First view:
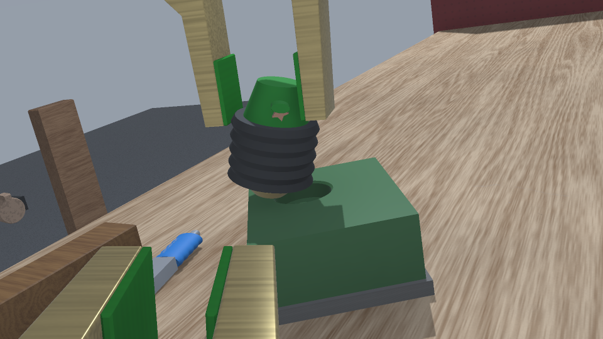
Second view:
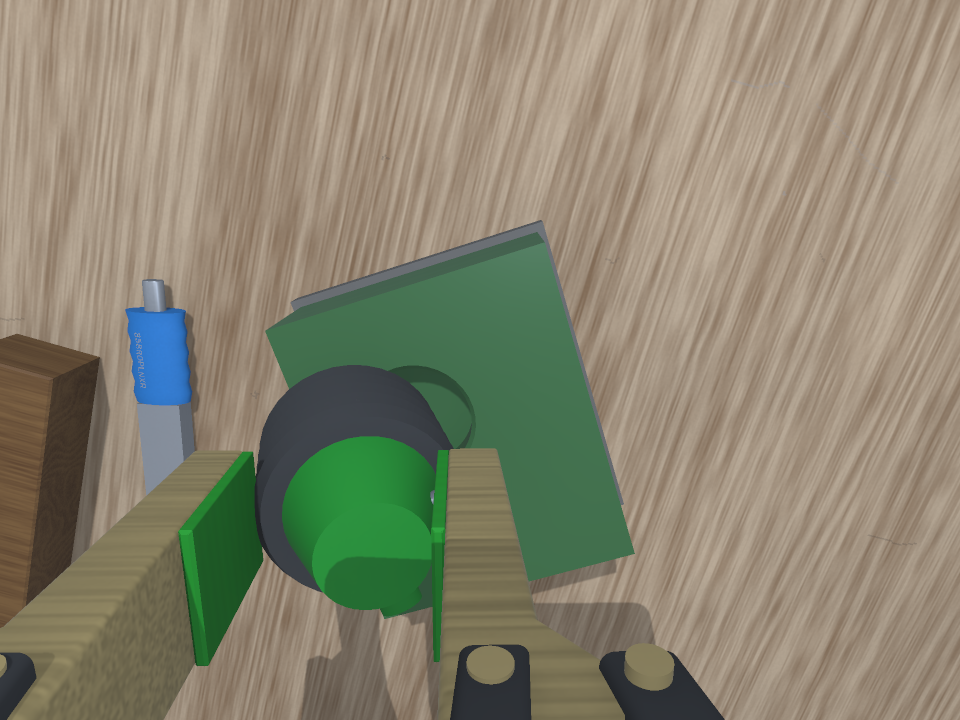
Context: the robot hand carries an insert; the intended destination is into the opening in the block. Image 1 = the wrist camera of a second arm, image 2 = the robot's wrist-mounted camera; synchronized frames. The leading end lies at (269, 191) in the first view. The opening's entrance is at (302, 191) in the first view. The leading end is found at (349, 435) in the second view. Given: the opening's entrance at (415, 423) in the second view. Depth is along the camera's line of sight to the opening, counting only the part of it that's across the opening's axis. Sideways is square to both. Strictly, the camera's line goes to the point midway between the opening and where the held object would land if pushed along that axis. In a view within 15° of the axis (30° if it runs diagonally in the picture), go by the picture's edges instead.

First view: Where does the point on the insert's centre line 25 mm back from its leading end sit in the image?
(273, 141)
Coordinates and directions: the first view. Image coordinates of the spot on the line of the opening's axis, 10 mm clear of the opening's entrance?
(298, 171)
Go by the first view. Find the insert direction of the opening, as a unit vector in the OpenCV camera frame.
[0.17, 0.94, 0.30]
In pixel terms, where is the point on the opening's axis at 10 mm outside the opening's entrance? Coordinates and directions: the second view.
(409, 439)
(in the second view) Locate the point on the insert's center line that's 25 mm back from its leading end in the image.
(358, 482)
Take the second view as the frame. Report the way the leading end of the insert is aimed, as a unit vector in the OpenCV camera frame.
[-0.26, -0.27, 0.93]
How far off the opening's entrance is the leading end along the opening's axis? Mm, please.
2 mm
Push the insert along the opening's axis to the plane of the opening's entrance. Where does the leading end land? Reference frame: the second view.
(351, 432)
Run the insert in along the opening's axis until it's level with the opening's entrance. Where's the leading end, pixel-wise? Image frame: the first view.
(269, 196)
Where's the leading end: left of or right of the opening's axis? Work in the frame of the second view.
left
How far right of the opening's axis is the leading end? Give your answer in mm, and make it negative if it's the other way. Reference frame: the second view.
-13
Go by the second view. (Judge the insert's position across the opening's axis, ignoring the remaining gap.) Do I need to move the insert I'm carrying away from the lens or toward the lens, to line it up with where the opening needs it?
I need to move it toward the lens.
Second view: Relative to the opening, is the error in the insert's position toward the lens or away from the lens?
Away from the lens
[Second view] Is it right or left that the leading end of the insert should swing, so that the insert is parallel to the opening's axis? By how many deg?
15° right
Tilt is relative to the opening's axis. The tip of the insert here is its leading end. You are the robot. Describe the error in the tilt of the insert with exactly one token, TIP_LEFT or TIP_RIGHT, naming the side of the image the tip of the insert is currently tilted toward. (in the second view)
TIP_LEFT
